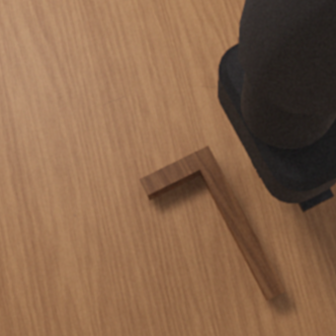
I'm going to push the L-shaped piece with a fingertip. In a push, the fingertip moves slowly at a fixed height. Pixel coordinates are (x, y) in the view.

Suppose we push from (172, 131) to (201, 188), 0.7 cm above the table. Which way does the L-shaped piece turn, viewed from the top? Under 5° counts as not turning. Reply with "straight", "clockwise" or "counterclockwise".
straight
